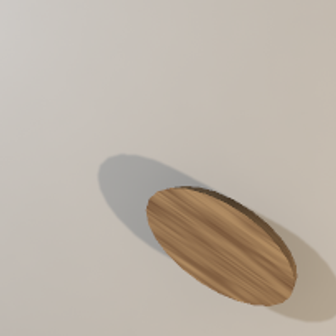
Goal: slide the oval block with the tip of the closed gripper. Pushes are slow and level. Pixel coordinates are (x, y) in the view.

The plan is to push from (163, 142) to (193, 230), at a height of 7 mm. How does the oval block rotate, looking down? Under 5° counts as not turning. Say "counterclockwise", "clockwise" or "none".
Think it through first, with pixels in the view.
In the view, it goes mostly down.
The center of mass is at (226, 245).
The push's line passes left of the center of mass.
Pushing down, left of the center of mass, turns it counterclockwise.
Answer: counterclockwise
